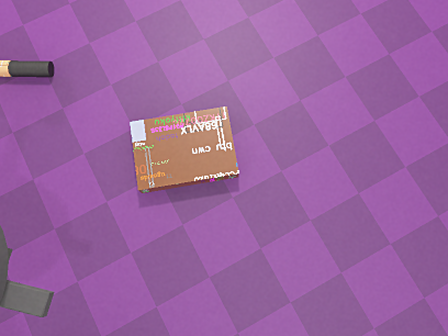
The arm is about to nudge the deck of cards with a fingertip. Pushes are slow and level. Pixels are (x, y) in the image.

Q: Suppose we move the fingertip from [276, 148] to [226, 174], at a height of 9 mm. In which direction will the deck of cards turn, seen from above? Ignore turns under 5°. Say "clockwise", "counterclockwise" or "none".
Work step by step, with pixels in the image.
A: In the image, it goes mostly left.
The center of mass is at [184, 149].
The push's line passes below the center of mass.
Pushing left, below the center of mass, turns it clockwise.
Answer: clockwise
